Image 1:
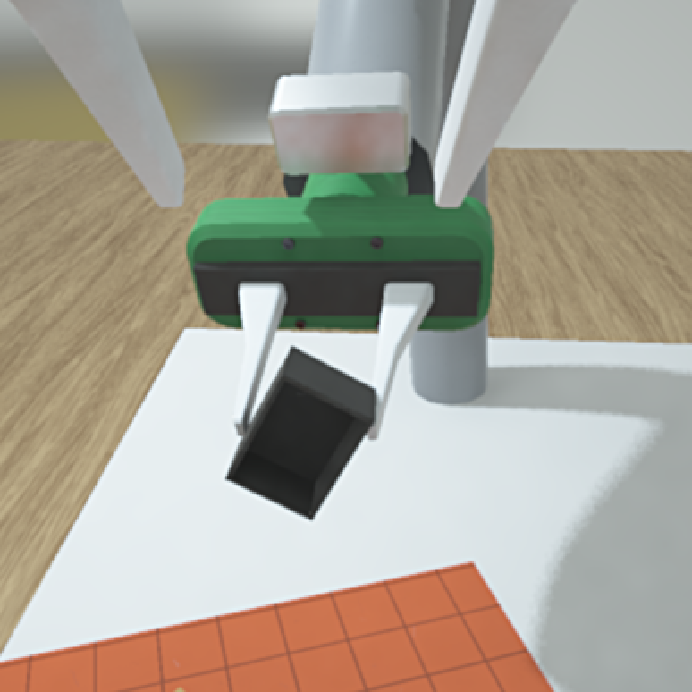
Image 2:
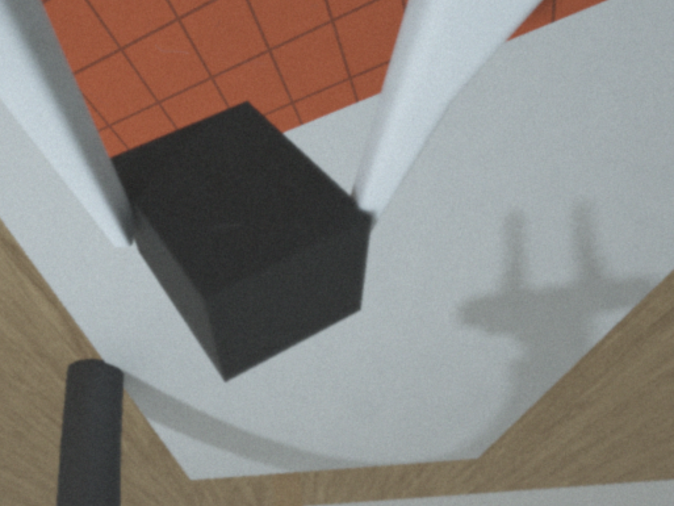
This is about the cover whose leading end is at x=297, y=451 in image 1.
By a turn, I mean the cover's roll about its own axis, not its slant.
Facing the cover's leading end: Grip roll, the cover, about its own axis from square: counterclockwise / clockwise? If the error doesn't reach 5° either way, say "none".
clockwise
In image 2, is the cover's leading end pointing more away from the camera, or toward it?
away
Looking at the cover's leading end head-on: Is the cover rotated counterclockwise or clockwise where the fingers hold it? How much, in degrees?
30° clockwise
